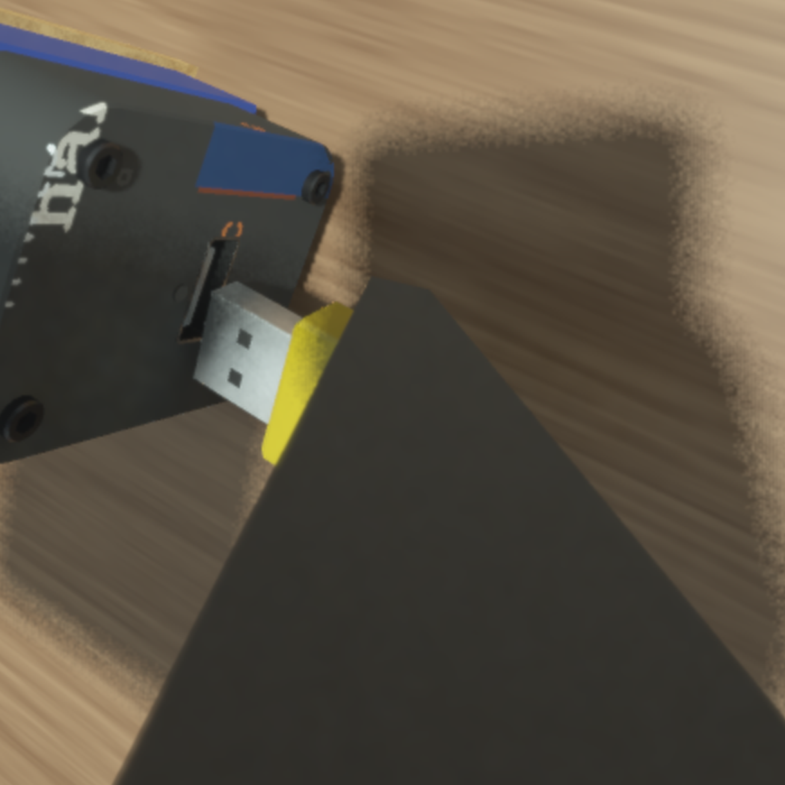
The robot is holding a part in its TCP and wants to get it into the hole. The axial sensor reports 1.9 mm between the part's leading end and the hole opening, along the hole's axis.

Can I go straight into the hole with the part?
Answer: No. Twist the part 14° clockwise, as seen from its back end. Shift the part 4 mm up in the image and 2 mm toward the camera. Then slide it straight in.
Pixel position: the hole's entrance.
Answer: (208, 289)
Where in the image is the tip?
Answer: (214, 329)
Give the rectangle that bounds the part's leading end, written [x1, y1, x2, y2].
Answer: [191, 279, 236, 378]
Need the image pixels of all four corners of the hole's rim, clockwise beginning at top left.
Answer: (212, 239), (238, 239), (205, 336), (177, 341)
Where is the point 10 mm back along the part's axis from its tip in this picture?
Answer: (282, 369)
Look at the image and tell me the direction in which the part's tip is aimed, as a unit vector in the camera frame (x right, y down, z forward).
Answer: [-0.84, -0.43, 0.34]
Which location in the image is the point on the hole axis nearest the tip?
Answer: (221, 296)
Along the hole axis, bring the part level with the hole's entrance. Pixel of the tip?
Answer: (201, 322)
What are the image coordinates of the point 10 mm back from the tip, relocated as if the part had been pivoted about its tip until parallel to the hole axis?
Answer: (282, 367)
